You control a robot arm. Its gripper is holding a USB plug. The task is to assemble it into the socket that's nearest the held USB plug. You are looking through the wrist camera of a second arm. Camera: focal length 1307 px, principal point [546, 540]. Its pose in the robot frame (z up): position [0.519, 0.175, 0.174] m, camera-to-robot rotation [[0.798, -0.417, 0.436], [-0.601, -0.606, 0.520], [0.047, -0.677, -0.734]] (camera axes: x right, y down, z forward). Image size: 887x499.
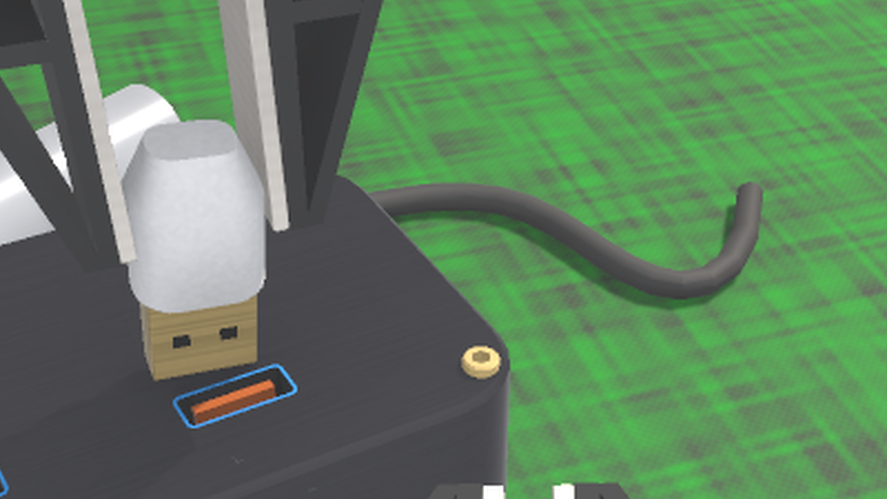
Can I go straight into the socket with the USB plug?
No. Tilt the USB plug's back end 5.5 deg left and 7.7 deg away from the camera, pivoting on its lower end. Twist it 7.5 deg counterclockwise, as seen from its back end. Move the USB plug 3 mm right and 6 mm towards the camera. Then slide it straight in.
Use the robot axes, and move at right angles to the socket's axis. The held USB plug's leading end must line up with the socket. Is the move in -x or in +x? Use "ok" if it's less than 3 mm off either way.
ok
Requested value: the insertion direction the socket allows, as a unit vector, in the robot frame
[0.00, 0.00, -1.00]
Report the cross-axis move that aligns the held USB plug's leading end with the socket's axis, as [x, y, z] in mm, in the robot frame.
[0.6, -7.0, 0.0]
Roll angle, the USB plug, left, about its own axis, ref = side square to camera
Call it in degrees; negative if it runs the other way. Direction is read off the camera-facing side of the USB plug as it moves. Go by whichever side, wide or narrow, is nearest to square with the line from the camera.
-13.2
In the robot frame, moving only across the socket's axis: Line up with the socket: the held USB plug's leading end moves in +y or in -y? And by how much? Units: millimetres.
7 mm -y
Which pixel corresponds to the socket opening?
[235, 395]
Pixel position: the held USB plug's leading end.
[201, 358]
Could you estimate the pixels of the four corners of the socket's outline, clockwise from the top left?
[174, 400], [277, 365], [295, 390], [191, 427]
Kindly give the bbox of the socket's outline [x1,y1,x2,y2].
[174, 365, 295, 427]
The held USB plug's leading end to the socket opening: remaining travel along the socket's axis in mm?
1 mm
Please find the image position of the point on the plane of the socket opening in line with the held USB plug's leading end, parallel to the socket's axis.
[202, 364]
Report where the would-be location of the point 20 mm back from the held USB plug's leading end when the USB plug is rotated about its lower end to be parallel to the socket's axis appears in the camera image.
[173, 210]
